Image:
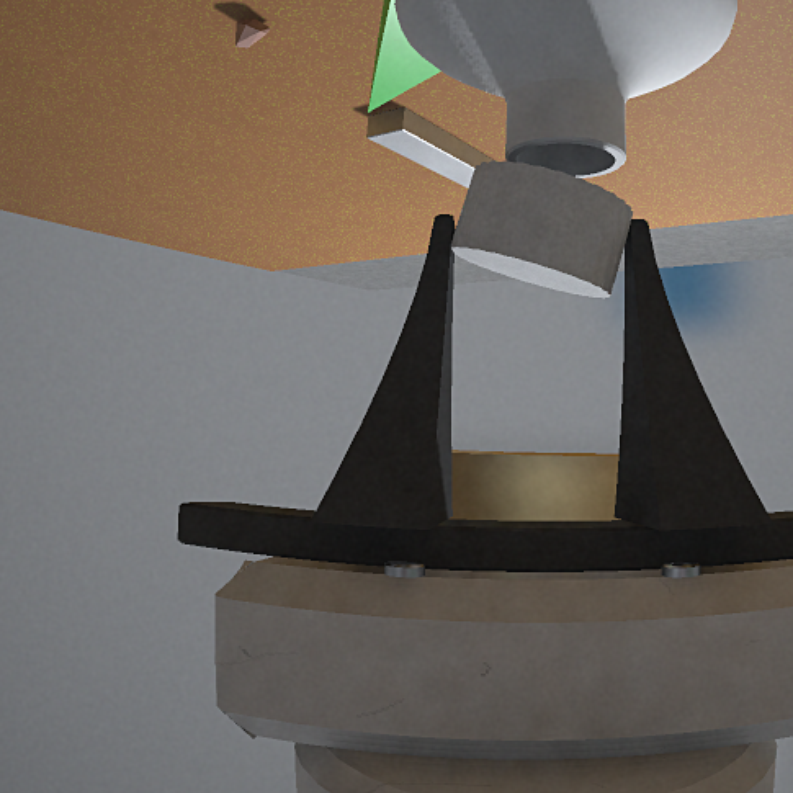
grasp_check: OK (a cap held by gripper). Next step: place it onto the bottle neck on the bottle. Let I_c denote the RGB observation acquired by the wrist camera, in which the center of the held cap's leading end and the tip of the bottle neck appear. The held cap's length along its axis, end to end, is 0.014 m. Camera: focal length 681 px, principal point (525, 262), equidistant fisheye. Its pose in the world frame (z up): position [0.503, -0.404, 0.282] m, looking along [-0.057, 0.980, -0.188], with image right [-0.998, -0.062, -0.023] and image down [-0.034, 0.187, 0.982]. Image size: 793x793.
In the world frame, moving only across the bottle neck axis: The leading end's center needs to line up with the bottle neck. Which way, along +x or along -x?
-x

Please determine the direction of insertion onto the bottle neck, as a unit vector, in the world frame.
[0.00, 0.00, -1.00]

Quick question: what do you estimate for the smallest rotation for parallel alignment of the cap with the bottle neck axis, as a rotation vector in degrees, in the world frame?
[4, -15, 0]

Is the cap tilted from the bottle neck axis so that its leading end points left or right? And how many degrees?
right, 15.1°

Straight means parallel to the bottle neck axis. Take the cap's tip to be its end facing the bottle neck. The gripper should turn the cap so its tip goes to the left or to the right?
So the tip goes to the left.

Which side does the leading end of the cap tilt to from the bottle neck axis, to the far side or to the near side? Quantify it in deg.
near side, 2.3°

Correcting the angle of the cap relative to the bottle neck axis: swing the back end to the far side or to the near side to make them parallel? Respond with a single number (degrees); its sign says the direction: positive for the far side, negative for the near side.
-2.3

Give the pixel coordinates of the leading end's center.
(553, 192)

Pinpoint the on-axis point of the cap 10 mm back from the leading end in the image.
(536, 251)

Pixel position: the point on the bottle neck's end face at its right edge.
(626, 162)

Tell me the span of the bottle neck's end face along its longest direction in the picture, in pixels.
121 px

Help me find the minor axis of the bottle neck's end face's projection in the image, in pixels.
40 px

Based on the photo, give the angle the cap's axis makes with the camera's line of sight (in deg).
76.1°

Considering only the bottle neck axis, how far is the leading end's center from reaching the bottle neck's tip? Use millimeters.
5.5 mm

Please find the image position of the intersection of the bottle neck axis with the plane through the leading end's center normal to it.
(565, 193)

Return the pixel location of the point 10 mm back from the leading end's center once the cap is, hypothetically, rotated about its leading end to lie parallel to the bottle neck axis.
(552, 253)

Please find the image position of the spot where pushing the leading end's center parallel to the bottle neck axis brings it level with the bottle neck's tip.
(553, 160)
